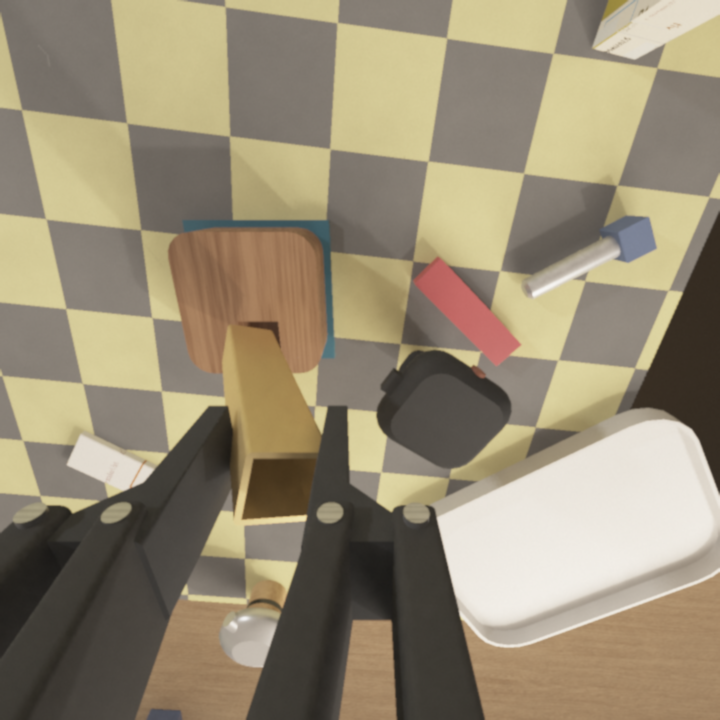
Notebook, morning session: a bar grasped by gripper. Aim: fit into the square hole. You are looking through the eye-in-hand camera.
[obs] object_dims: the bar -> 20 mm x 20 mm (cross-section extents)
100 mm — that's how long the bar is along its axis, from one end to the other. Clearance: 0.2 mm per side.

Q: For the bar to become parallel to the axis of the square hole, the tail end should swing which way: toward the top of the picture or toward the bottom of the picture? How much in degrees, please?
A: Down, 1°
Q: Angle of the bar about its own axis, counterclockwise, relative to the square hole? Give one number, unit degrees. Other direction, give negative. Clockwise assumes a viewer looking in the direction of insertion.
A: -16
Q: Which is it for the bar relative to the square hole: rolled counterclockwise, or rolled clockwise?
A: Clockwise
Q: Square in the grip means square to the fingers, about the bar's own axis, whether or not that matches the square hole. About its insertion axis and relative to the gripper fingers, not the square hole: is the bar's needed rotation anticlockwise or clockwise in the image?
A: anticlockwise
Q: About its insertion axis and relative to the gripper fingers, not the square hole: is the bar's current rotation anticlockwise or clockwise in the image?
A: clockwise
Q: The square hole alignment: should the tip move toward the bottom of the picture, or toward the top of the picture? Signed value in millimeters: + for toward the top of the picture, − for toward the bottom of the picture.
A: -3.2
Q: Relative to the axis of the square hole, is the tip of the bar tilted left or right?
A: Left
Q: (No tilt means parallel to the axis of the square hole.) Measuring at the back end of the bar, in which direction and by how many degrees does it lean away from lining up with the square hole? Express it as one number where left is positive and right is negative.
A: -22°
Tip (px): x=247, y=347
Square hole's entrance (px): x=260, y=340
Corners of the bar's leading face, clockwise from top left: x=228, y=323, x=273, y=330, x=265, y=369, x=221, y=365
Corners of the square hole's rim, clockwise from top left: x=237, y=321, x=278, y=321, x=282, y=358, x=243, y=358
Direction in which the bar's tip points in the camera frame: [-0.37, -0.36, 0.86]
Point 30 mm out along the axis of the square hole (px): x=241, y=364
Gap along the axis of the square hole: 18.2 mm
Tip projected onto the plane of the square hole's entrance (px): x=258, y=334
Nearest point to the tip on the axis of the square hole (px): x=249, y=354
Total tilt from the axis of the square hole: 22°
